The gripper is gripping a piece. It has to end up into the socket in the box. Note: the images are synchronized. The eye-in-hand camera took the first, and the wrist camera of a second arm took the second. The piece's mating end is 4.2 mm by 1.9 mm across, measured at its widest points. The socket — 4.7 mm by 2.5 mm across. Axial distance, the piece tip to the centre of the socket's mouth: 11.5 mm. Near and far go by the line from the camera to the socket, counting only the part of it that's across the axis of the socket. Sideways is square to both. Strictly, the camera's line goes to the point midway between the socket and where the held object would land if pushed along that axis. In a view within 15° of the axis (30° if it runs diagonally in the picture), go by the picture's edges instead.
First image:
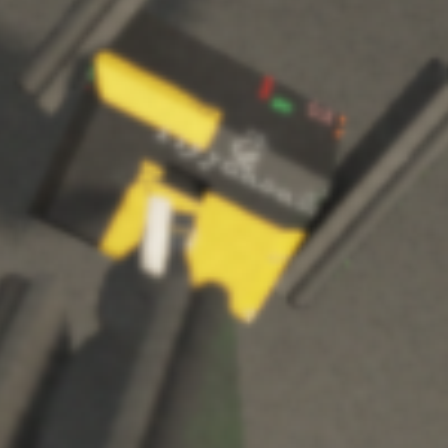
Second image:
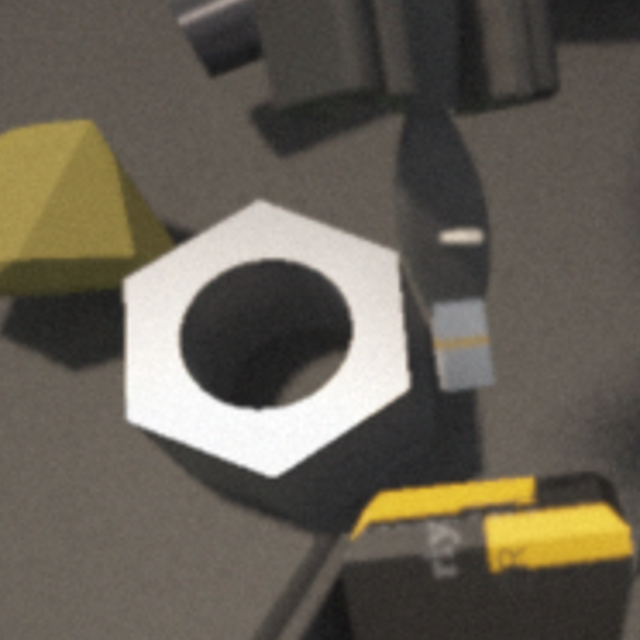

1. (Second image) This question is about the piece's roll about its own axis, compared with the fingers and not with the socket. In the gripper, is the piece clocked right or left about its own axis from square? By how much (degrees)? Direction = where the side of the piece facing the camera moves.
Can't tell exactly from this view: somewhere between 25 degrees left and 4 degrees right. A closer look or another angle would help.
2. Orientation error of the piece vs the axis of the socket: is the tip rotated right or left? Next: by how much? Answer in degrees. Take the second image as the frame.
0 degrees
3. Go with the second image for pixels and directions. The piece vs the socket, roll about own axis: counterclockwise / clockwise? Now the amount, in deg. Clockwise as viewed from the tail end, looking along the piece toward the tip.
Hard to tell from this view: somewhere between 11 degrees counterclockwise and 40 degrees counterclockwise. A closer look or another angle would help.
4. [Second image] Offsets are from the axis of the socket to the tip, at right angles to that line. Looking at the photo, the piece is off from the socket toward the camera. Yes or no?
Yes
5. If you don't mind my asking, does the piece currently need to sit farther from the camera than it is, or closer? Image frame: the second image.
farther
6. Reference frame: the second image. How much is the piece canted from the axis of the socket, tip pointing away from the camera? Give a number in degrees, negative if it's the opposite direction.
0
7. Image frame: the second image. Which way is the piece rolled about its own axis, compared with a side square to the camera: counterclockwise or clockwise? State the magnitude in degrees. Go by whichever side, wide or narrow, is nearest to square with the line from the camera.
Hard to tell from this view: probably between 2 degrees counterclockwise and 36 degrees counterclockwise. A closer look or another angle would help.
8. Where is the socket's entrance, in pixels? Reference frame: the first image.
(184, 183)
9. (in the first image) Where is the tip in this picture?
(175, 216)
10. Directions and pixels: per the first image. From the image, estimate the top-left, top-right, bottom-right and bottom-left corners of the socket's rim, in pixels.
(167, 162), (211, 185), (201, 204), (157, 182)
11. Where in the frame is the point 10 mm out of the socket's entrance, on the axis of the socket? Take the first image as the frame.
(165, 232)
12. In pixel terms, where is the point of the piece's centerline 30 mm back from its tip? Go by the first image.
(104, 406)
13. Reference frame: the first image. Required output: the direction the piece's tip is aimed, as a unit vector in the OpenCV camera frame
[0.04, -0.57, 0.82]
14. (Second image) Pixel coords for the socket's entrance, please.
(488, 506)
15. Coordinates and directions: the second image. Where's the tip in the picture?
(468, 386)
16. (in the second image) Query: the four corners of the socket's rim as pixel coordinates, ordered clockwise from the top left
(462, 506), (514, 500), (514, 506), (461, 512)
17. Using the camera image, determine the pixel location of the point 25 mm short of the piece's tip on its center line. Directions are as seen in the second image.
(420, 71)
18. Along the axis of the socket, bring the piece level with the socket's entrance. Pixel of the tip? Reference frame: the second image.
(487, 513)
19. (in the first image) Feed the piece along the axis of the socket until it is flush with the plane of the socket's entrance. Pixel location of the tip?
(196, 161)
